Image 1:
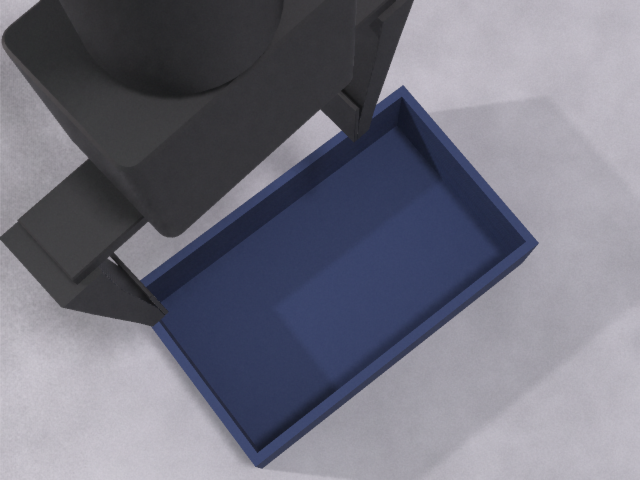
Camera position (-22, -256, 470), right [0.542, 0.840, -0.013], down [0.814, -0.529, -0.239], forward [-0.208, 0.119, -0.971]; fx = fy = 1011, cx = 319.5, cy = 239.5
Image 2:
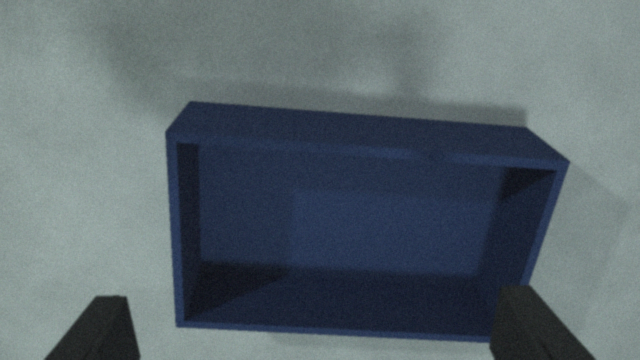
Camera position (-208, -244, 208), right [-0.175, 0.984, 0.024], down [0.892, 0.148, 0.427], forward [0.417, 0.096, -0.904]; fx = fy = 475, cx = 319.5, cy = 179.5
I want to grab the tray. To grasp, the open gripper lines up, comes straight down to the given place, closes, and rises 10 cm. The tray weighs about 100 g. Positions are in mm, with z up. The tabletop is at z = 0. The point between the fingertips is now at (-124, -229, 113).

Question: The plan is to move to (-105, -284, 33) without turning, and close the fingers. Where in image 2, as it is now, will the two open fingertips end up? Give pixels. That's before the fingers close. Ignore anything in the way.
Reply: (61, 207) and (283, 203)

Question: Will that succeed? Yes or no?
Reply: Yes
